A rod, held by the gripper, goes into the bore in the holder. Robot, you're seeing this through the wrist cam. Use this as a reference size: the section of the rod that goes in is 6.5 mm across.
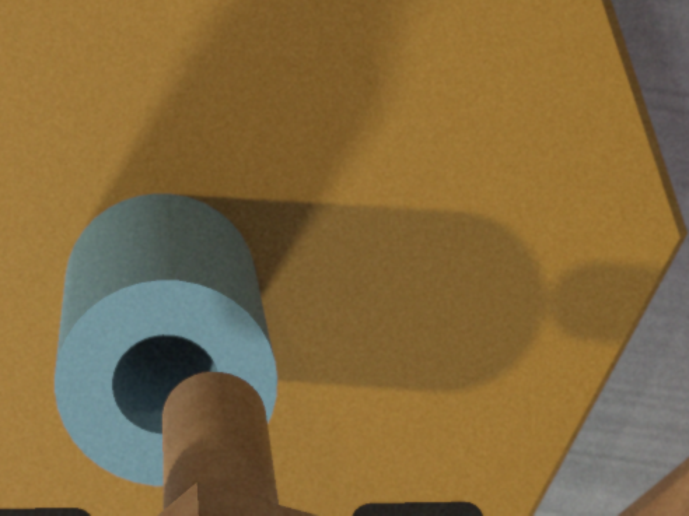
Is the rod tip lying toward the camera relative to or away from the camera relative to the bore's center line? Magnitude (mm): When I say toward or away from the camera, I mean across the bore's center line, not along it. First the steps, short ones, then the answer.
Tip at (214, 413), bore at (165, 384)
Gap along the axis ≈ 5.2 mm
Pushed straight in, it lands at (209, 374)
Its miss has a component of 6.4 px toward the camera
Scale that way ≈ 14.02 px/mm
Offset = 6.4 / 14.02 = 0.5 mm
Final answer: 0.5 mm toward

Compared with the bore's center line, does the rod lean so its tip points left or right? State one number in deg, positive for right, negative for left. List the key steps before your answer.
Tip at (214, 413)
10 mm back along its center line: (221, 506)
If it were straight, that would be at (224, 501)
The difference has a component of 3.8 px left
At about 17.96 px/mm, that's 3.8 / 17.96 = 0.2 mm
Its rear end leans asin(0.2 / 10) = 1° that way, so its tip points right
Final answer: 1

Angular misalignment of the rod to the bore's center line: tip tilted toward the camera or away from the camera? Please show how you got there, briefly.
Tip at (214, 413)
10 mm back along its center line: (221, 506)
If it were straight, that would be at (224, 501)
The difference has a component of 5.1 px away from the camera
At about 16.3 px/mm, that's 5.1 / 16.3 = 0.3 mm
Its rear end leans asin(0.3 / 10) = 2° that way, so its tip points toward the camera
Final answer: toward
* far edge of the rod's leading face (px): (217, 450)
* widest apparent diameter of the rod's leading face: 83 px
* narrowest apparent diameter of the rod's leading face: 74 px
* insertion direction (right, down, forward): [0.00, -0.20, 0.98]
